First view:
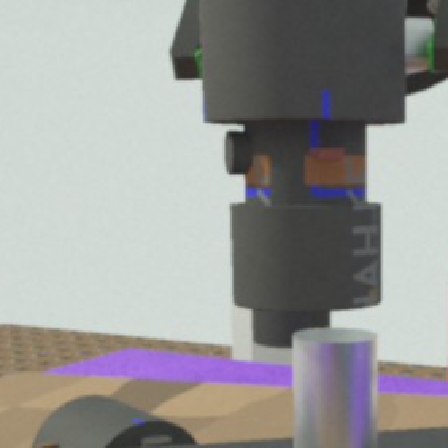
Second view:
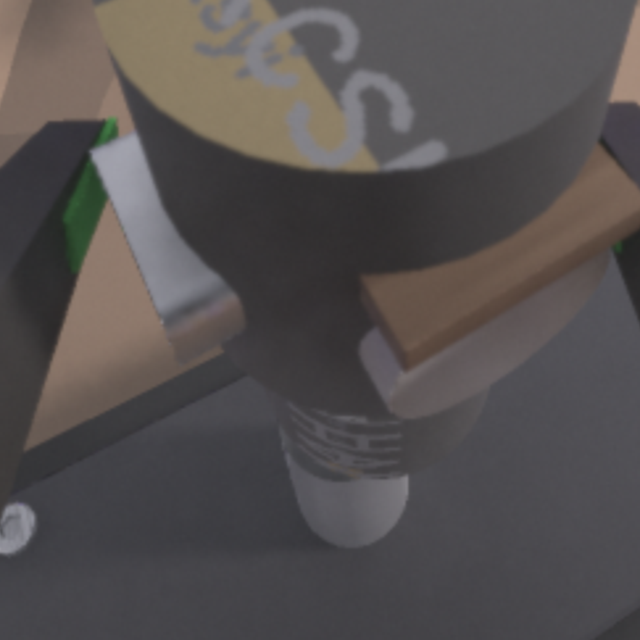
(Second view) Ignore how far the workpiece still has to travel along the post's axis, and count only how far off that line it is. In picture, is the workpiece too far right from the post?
Yes
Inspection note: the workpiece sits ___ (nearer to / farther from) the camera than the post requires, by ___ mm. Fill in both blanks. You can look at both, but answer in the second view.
Farther from, 4 mm
